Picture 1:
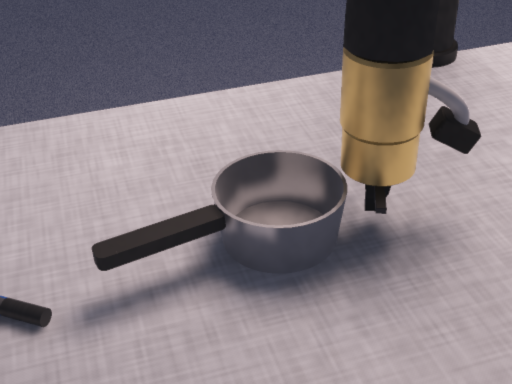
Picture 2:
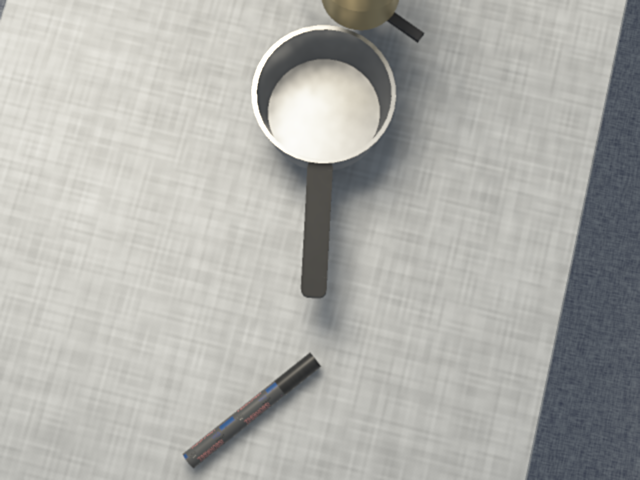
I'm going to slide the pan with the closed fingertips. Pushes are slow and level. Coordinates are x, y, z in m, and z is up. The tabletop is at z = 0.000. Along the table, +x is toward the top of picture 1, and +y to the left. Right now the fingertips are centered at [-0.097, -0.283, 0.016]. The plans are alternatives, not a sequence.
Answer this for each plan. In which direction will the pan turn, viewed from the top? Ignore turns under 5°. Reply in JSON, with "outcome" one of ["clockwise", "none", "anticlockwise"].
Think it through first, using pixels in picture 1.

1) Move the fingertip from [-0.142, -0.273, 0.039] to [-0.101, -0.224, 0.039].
Center of mass: [271, 219]
Path: [371, 217] to [314, 192]
Looking along the push, its line passes 0.041 m right of the center of mass.
Pushing on the right turns it counterclockwise.
Answer: {"outcome": "anticlockwise"}

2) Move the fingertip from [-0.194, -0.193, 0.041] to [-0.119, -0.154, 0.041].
Center of mass: [271, 219]
Path: [284, 255] to [239, 203]
Looking along the push, its line passes 0.026 m left of the center of mass.
Pushing on the left turns it clockwise.
Answer: {"outcome": "clockwise"}

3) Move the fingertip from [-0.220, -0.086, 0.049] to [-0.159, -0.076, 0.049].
Center of mass: [271, 219]
Path: [151, 271] to [149, 224]
Looking along the push, its line passes 0.112 m left of the center of mass.
Pushing on the left turns it clockwise.
Answer: {"outcome": "clockwise"}
